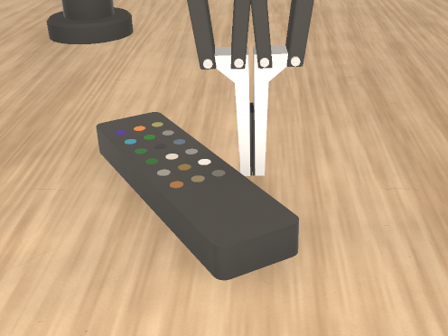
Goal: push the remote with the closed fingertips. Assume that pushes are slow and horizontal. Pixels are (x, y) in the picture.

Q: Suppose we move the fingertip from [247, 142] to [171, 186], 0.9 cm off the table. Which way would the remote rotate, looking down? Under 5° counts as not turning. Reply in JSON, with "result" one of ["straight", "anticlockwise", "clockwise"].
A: {"result": "straight"}
